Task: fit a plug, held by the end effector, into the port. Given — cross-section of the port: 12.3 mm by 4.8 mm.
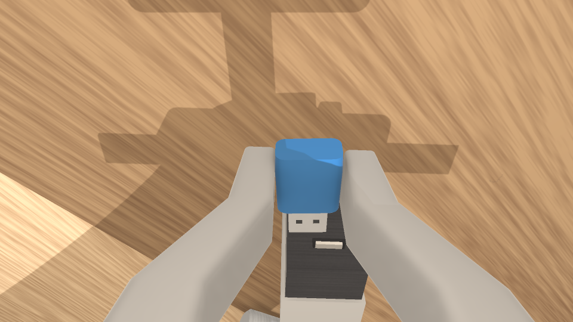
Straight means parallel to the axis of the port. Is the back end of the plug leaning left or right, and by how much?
Left, 2.4°

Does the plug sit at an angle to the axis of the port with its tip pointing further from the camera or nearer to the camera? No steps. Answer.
Further

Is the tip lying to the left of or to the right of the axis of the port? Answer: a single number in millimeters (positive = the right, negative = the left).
-8.2

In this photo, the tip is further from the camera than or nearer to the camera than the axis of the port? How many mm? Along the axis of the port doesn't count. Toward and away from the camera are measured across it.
6.1 mm nearer

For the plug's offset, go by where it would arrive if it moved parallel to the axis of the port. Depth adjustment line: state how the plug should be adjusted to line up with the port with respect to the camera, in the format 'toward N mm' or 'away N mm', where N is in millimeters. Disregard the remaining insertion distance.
away 6.1 mm

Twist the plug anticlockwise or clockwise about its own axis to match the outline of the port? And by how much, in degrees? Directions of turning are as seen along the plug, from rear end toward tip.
0.0 deg

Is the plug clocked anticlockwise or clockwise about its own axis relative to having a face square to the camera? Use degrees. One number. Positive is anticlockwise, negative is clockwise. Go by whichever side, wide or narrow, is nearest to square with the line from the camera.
2.9
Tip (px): [307, 227]
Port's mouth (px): [329, 243]
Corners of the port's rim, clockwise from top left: [312, 237], [346, 238], [347, 249], [312, 248]
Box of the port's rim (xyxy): [312, 237, 347, 249]
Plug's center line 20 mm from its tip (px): [308, 184]
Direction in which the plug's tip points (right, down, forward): [0.03, 0.73, 0.68]
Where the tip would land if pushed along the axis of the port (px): [304, 252]
